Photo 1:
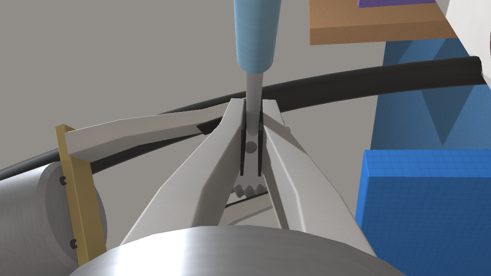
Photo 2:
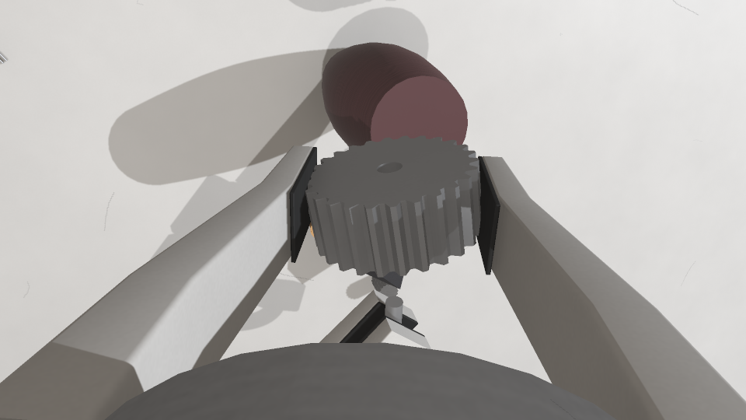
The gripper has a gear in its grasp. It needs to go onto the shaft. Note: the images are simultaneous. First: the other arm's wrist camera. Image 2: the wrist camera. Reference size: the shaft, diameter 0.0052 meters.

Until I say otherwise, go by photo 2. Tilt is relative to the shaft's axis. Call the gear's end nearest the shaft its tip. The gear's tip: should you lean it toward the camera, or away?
away

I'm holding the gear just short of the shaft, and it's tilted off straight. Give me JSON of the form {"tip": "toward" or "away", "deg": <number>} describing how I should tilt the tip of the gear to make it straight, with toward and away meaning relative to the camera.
{"tip": "away", "deg": 4}

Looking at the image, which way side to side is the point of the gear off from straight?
Right

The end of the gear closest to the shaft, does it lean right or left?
It leans right.

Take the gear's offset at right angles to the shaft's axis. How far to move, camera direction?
0.7 mm away from the camera.

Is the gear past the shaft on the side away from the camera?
No

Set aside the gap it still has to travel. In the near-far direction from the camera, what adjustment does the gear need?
Move it farther from the camera.
